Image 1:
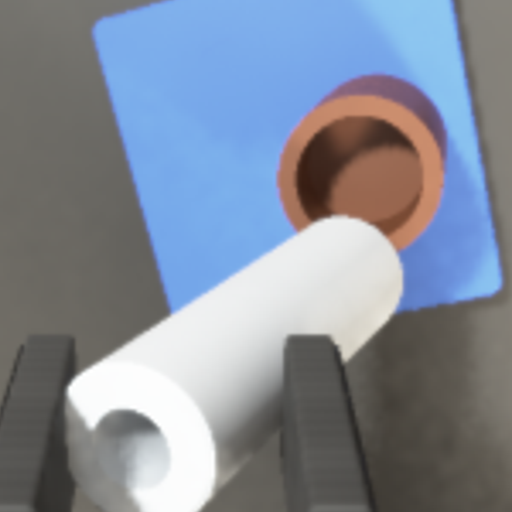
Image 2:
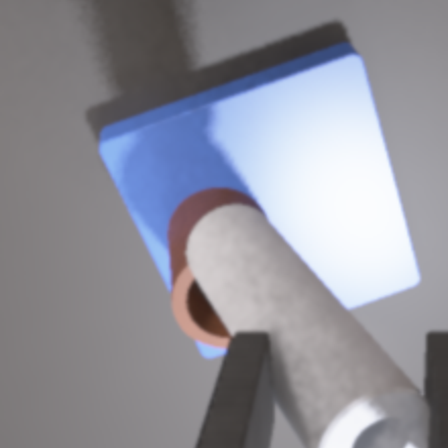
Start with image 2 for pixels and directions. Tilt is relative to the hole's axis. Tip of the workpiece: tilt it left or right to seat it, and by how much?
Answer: Right by 13°
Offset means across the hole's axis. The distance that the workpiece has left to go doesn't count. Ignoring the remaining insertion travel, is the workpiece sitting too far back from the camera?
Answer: No.
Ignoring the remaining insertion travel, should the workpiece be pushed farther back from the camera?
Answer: Yes.
